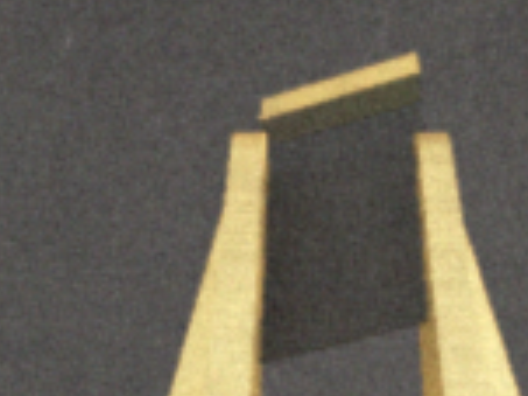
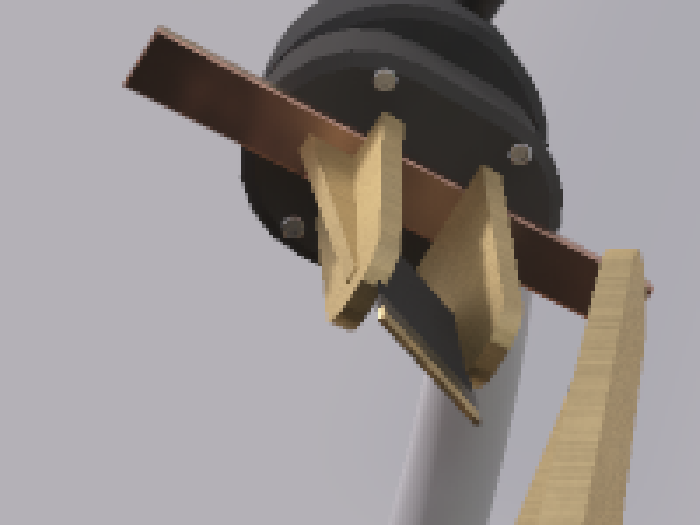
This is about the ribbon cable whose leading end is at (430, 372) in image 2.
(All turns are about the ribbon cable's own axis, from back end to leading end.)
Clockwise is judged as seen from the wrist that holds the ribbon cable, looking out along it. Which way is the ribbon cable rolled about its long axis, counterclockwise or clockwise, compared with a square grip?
counterclockwise
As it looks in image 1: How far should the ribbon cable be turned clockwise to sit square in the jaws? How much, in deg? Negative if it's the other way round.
22
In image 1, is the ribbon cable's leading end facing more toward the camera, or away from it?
away
